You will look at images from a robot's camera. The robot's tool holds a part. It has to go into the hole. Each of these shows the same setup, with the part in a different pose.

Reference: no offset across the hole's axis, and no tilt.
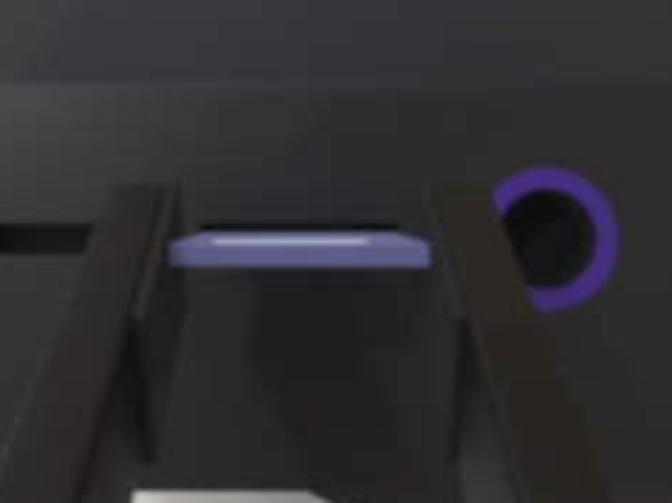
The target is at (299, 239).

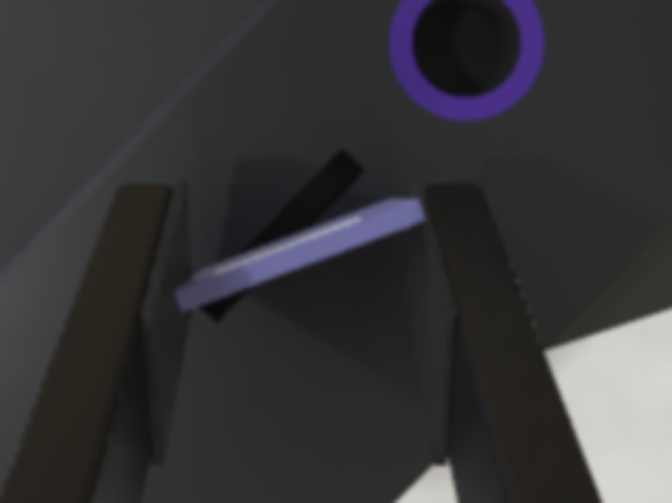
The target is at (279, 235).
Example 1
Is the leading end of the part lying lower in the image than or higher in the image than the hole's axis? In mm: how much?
lower, 0.8 mm
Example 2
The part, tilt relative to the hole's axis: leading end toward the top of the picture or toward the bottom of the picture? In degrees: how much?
down, 3°
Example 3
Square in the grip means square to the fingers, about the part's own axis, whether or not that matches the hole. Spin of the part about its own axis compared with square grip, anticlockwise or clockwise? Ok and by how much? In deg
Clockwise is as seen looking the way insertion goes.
anticlockwise, 21°
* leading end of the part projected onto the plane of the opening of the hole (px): (299, 242)

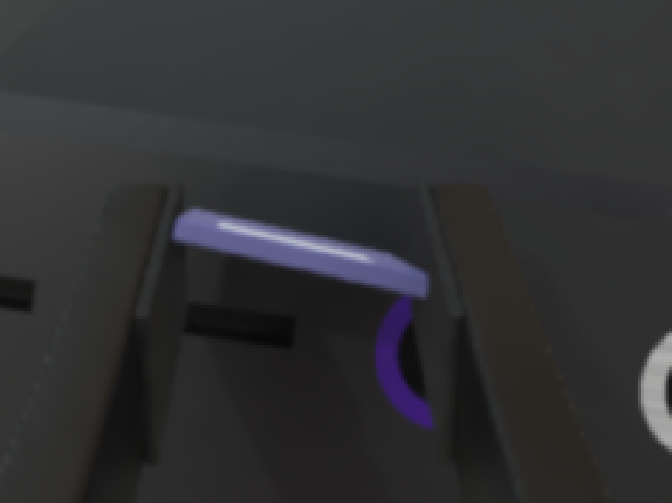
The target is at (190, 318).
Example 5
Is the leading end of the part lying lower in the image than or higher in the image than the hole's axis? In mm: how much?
higher, 9.8 mm
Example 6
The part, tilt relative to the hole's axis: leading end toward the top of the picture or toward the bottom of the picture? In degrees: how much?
up, 1°
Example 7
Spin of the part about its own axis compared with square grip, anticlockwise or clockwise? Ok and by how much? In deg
clockwise, 13°
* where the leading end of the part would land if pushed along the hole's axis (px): (289, 238)

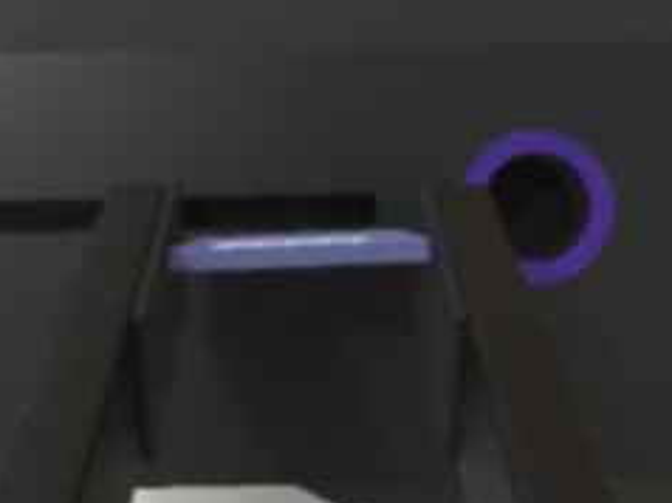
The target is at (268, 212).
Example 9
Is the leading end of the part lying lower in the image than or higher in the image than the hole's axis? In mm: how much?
lower, 3.7 mm
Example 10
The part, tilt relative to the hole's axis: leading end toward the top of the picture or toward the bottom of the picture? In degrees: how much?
0°
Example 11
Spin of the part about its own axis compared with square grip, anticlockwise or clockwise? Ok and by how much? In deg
anticlockwise, 2°
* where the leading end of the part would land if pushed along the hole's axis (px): (299, 242)

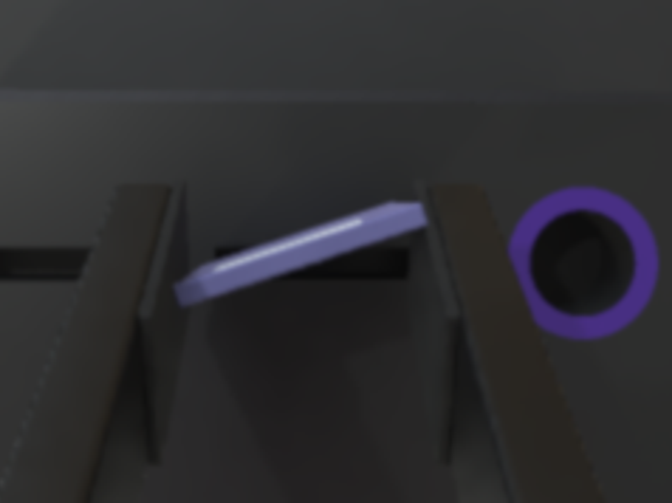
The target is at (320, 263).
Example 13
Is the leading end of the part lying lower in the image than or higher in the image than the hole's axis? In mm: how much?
higher, 2.7 mm
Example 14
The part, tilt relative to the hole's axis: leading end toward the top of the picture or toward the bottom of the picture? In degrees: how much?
0°
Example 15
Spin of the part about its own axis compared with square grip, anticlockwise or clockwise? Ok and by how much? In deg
anticlockwise, 19°
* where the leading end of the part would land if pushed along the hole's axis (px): (299, 241)

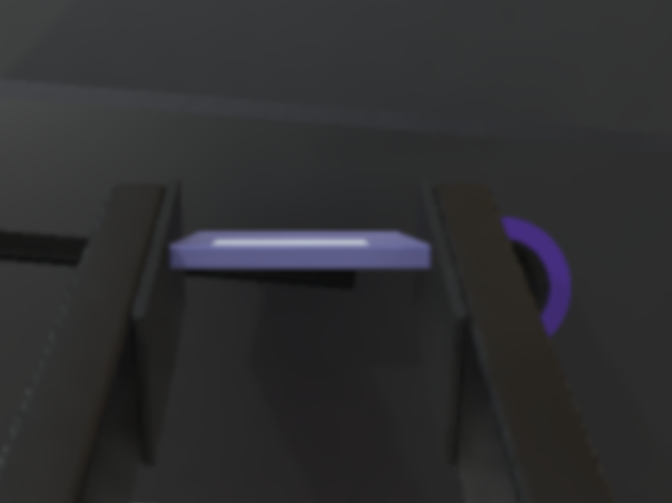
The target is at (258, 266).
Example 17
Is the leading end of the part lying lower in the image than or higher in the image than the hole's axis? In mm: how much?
higher, 4.0 mm
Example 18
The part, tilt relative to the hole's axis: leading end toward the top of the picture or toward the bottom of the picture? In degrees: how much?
up, 1°
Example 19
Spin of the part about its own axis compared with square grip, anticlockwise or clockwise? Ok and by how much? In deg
0°
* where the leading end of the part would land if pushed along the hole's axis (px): (298, 237)

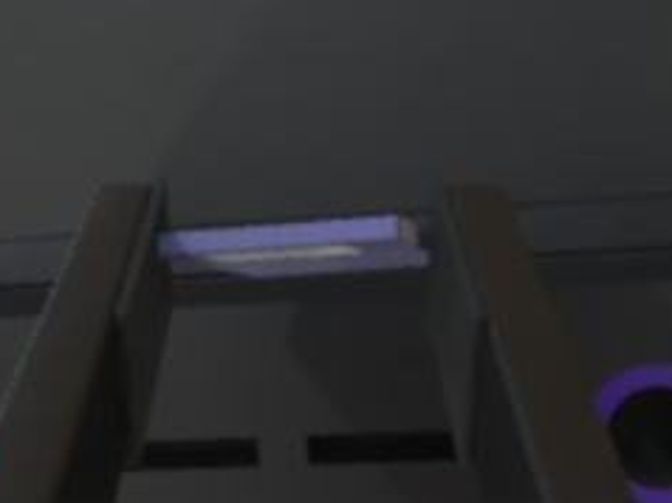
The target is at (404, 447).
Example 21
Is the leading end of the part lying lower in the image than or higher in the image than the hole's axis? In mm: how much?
higher, 25.2 mm
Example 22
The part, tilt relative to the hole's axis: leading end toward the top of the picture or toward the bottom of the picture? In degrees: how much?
down, 7°
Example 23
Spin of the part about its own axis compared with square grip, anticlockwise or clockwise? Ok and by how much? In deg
anticlockwise, 3°
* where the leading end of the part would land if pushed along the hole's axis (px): (361, 255)

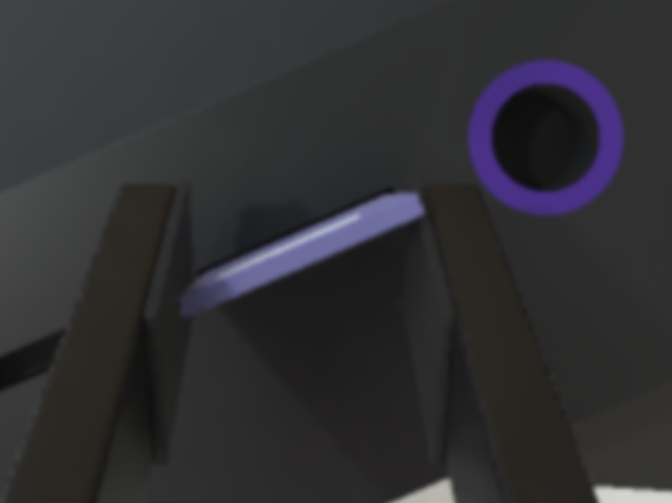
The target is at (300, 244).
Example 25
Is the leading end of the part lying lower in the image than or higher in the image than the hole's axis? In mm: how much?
higher, 0.2 mm
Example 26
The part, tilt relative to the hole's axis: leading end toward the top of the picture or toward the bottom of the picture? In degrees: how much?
0°
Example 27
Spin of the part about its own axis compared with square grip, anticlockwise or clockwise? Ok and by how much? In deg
anticlockwise, 23°
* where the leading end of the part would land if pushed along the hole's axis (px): (299, 242)
